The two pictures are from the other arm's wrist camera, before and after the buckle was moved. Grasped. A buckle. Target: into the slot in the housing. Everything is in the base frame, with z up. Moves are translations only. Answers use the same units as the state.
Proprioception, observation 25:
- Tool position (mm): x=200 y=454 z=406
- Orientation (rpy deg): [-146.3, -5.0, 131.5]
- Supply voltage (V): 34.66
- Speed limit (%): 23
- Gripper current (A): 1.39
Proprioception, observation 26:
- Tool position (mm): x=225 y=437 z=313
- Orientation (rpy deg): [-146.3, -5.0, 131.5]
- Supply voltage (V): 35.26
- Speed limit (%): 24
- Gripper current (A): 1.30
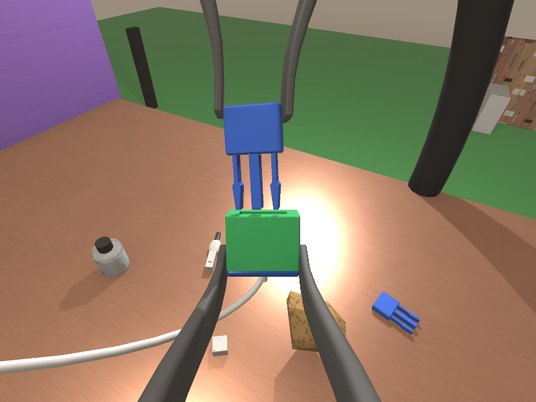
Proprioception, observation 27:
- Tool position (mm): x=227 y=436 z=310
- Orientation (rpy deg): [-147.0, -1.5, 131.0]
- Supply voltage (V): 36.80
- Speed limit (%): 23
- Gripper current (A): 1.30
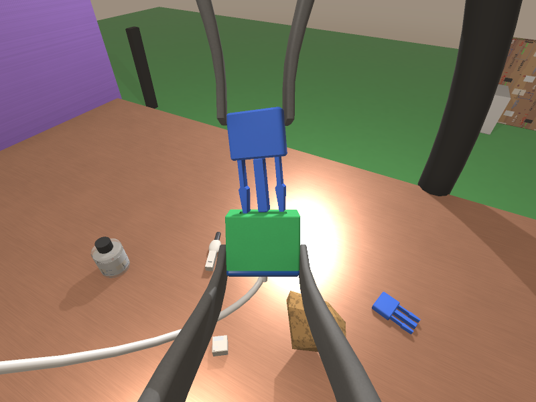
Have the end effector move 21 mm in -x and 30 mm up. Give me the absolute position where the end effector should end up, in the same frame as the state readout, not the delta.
x=206 y=436 z=340
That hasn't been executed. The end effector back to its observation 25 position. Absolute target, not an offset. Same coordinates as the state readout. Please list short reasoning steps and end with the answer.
Now at x=227 y=436 z=310
Move by x=-27 y=18 z=96
x: 227 - 27 = 200
y: 436 + 18 = 454
z: 310 + 96 = 406
Final answer: x=200 y=454 z=406
